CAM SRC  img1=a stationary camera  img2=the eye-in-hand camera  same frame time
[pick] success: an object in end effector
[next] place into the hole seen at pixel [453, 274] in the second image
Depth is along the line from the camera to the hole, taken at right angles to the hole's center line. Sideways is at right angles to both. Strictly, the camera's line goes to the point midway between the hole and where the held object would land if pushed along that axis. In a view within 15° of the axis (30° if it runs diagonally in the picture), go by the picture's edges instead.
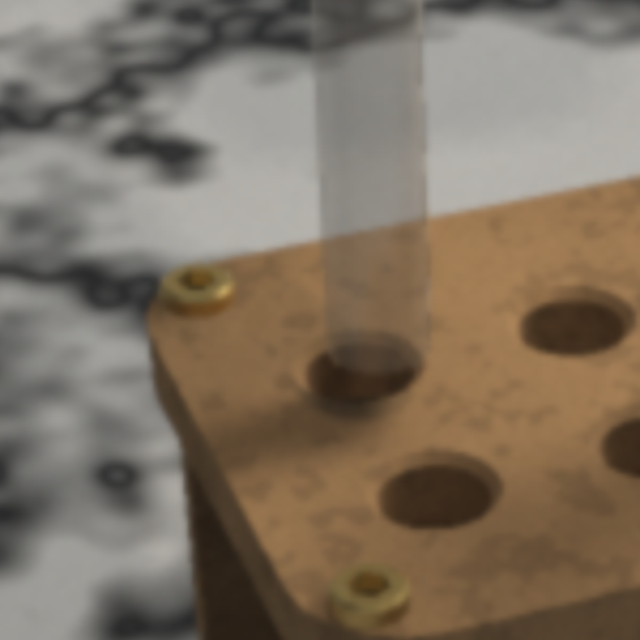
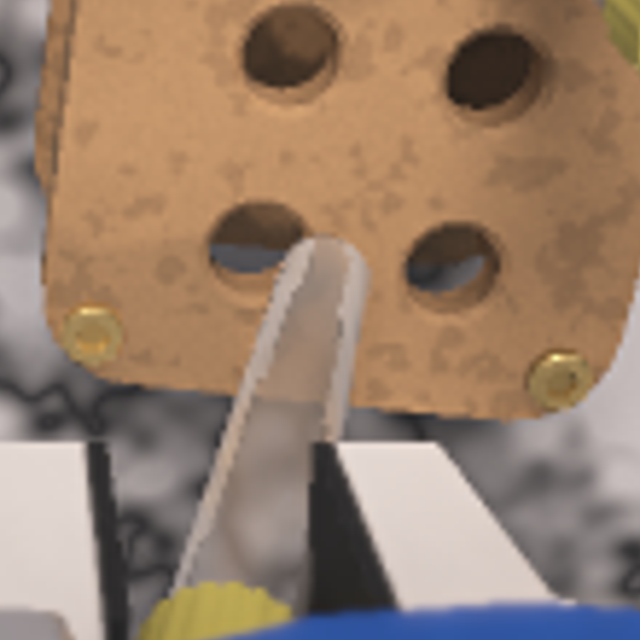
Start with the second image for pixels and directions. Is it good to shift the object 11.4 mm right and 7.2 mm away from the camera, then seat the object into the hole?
No. Tilt the object's rear end 8° right and 11° away from the camera, pivoting on its tip. Then make that move, and push it straight in.
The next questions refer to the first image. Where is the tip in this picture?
[379, 356]
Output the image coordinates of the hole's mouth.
[434, 489]
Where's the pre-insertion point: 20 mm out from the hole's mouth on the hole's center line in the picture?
[426, 278]
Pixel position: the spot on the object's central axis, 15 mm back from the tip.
[373, 181]
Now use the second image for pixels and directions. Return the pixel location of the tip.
[324, 277]
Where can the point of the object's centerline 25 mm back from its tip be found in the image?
[303, 358]
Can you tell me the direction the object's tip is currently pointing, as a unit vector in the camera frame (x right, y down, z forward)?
[0.21, -0.36, 0.91]
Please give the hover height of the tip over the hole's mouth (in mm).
4.5
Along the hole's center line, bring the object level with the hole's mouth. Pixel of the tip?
[318, 259]
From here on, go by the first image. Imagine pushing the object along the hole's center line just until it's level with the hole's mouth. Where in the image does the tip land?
[381, 402]
